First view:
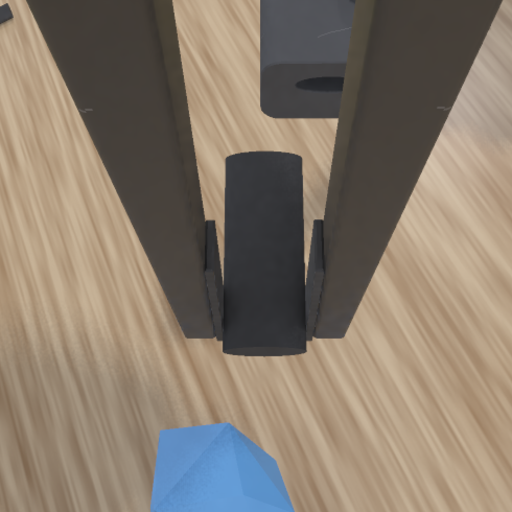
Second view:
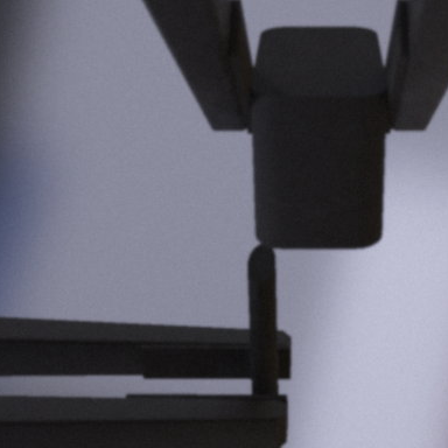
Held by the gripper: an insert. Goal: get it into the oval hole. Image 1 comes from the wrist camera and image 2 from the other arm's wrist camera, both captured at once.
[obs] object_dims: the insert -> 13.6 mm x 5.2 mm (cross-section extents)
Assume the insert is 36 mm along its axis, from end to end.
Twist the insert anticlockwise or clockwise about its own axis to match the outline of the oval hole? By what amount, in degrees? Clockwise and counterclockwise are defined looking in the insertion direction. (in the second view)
clockwise, 0.5 degrees

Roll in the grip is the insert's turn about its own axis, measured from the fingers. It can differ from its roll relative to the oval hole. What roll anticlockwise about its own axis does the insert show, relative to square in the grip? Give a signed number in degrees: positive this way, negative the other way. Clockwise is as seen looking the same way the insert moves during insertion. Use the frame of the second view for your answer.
0.0

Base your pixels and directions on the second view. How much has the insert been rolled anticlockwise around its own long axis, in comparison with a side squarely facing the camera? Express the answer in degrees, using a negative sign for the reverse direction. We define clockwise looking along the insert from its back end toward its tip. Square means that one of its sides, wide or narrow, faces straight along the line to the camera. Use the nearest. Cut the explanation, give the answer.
4.7

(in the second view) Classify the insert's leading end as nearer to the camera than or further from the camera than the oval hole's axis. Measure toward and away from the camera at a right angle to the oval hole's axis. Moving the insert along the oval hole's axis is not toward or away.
further

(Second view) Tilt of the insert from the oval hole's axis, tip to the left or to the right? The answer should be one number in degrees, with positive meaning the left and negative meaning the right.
-0.1
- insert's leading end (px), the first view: (263, 158)
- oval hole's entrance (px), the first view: (330, 85)
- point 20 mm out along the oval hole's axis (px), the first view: (333, 175)
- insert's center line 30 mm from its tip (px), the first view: (264, 319)
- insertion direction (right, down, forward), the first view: [0.00, -0.94, 0.35]
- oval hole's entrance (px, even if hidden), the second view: (304, 193)
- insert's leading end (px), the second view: (261, 262)
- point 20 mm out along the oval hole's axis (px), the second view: (304, 297)
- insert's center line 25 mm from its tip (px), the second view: (264, 372)
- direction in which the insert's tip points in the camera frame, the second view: [0.00, -0.92, -0.39]
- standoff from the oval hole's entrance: 21 mm
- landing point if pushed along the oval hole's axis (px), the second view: (258, 158)
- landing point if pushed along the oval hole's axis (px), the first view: (263, 58)

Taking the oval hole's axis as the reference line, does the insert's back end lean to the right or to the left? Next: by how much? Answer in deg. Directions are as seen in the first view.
right, 0.1 degrees

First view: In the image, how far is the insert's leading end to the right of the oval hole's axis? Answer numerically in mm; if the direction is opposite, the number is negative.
-13

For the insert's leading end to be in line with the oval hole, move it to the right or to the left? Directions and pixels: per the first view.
right
